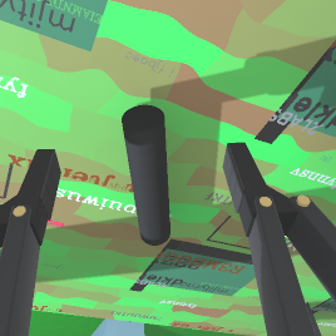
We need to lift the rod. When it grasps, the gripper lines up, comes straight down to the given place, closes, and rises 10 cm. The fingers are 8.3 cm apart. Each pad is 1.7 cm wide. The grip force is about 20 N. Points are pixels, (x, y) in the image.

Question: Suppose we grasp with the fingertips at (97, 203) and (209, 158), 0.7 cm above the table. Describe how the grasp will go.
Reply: It's held firmly, and lifts cleanly.
